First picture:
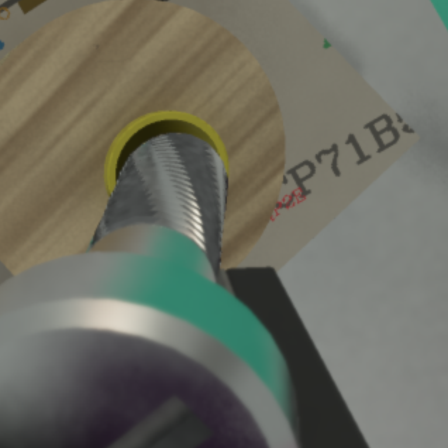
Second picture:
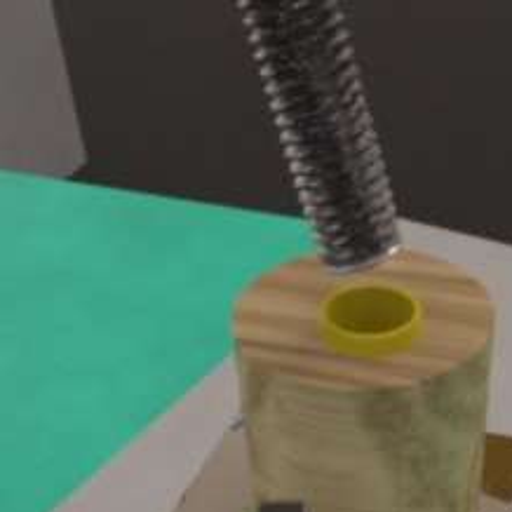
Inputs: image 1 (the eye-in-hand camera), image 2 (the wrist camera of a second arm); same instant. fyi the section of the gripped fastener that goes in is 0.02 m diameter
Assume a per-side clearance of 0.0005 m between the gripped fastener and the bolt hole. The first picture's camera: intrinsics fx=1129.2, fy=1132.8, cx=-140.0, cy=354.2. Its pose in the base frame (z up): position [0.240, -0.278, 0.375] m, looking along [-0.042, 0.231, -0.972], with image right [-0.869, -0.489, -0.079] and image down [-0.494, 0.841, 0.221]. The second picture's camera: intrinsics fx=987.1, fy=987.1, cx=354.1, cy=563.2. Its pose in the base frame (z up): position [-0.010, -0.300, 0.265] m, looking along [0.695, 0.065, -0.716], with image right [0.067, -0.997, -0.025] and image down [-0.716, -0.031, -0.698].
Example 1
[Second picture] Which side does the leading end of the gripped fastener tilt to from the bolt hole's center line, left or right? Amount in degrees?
Right, 15 degrees
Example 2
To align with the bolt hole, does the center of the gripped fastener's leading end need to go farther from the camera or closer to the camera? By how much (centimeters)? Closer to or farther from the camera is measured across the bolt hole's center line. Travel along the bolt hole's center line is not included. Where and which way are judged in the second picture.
Closer, 0.08 cm
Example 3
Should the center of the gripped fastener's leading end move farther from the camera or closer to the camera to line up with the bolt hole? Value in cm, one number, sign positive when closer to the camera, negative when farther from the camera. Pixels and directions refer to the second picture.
0.08
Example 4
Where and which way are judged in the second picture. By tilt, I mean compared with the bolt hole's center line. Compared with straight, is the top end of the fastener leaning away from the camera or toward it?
Away
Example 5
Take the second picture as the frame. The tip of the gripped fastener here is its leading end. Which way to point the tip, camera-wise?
Away from the camera.
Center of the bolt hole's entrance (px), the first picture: [168, 172]
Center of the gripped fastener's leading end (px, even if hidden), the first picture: [173, 182]
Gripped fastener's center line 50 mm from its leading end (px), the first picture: [152, 262]
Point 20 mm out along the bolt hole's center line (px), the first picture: [188, 179]
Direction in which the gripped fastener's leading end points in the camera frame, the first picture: [0.31, -0.37, 0.88]
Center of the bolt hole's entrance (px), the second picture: [370, 309]
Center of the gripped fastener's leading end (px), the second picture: [362, 255]
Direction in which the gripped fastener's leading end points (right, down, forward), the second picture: [0.28, 0.76, 0.59]
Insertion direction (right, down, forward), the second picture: [0.03, 0.70, 0.72]
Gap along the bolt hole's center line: 1.35 cm
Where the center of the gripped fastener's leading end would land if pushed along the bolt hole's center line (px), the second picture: [363, 308]
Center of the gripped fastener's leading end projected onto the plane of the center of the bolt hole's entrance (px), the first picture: [161, 177]
